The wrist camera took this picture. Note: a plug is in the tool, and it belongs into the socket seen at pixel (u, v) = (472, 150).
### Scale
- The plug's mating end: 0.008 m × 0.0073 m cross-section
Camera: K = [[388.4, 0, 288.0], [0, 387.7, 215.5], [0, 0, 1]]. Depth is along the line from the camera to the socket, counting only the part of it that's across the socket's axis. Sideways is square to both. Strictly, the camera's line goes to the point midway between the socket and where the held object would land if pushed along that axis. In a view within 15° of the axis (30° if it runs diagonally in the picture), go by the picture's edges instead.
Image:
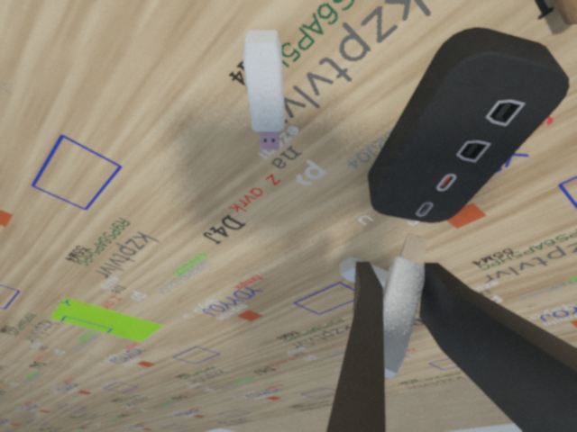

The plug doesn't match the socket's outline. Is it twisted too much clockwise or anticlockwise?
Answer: anticlockwise
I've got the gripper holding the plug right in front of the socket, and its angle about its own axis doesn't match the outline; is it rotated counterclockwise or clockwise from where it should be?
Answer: It's rotated 13.2° counterclockwise from where it should be.
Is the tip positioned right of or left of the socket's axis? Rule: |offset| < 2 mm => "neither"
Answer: left
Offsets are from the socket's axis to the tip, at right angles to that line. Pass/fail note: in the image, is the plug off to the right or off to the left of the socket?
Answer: Off to the left
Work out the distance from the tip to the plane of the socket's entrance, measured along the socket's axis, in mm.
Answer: 36.7 mm
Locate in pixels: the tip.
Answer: (415, 240)
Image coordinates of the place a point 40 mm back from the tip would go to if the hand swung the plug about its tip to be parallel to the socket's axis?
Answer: (437, 345)
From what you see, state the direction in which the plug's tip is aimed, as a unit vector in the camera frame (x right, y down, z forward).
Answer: [0.38, -0.81, 0.45]
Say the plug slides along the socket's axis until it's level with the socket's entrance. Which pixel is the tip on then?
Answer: (401, 171)
